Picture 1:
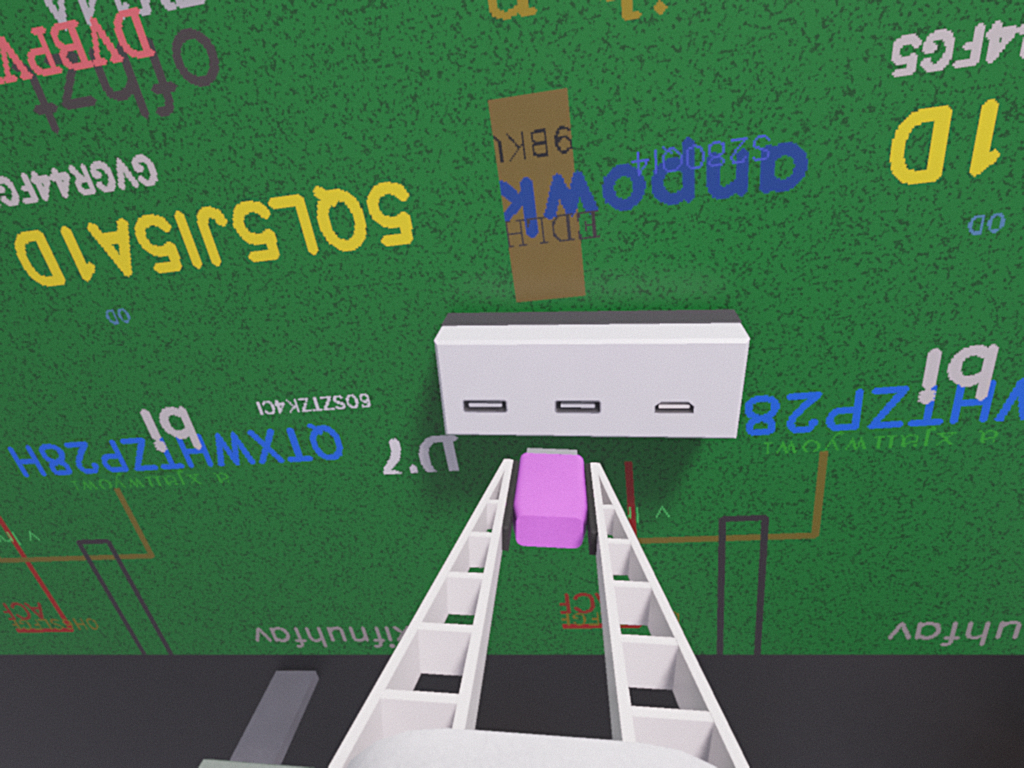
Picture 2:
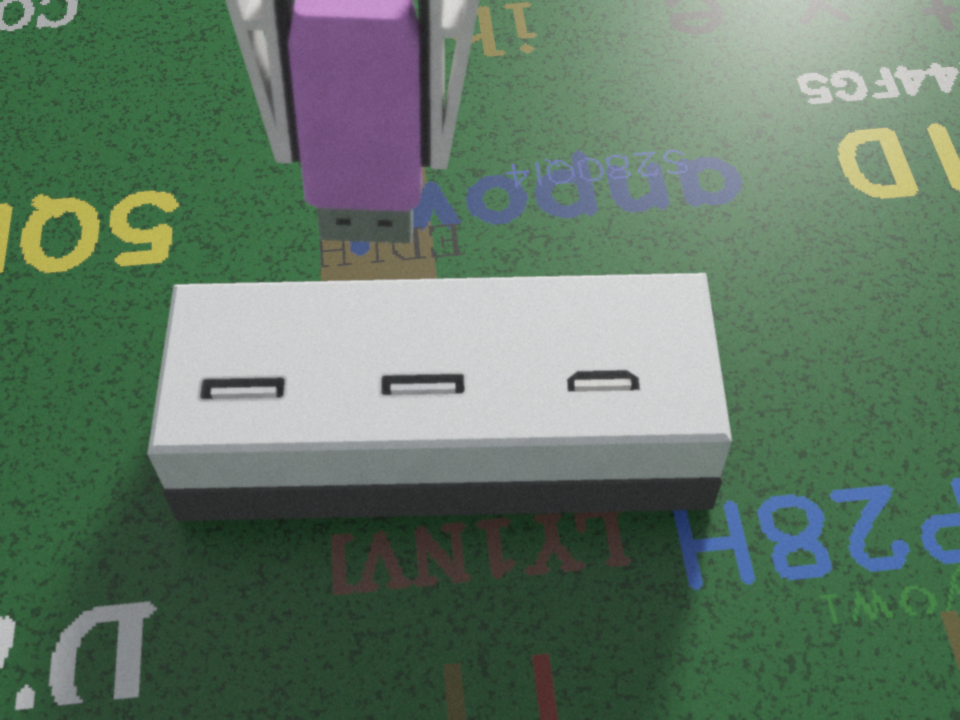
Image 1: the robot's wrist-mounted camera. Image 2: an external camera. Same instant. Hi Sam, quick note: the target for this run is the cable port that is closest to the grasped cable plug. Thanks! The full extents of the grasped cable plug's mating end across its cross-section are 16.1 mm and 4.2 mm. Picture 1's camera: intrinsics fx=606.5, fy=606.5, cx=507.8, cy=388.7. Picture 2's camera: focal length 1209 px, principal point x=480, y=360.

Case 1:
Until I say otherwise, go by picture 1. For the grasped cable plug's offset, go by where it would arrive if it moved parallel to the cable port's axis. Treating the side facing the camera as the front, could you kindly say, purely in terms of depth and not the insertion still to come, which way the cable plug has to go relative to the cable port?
Toward the back
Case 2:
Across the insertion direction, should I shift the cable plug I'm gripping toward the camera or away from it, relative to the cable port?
I should shift it away from the camera.
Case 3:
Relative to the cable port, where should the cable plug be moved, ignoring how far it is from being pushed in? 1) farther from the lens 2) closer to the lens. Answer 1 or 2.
1
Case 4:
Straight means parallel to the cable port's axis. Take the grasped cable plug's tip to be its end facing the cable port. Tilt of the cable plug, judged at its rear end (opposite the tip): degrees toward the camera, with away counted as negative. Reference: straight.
9°
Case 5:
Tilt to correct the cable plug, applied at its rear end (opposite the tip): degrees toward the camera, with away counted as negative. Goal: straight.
-9°
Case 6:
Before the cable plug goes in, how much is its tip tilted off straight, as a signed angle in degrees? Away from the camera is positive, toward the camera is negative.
+9°
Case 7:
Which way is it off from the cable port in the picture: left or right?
Left
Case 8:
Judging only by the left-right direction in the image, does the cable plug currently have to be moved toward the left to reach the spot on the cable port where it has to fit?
No
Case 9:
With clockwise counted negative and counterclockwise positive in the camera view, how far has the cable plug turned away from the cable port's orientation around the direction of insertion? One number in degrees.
-3°
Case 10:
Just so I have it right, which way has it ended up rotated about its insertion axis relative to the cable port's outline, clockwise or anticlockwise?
Clockwise
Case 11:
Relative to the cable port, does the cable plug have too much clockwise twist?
Yes.
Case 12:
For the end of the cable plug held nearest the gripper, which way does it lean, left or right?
right
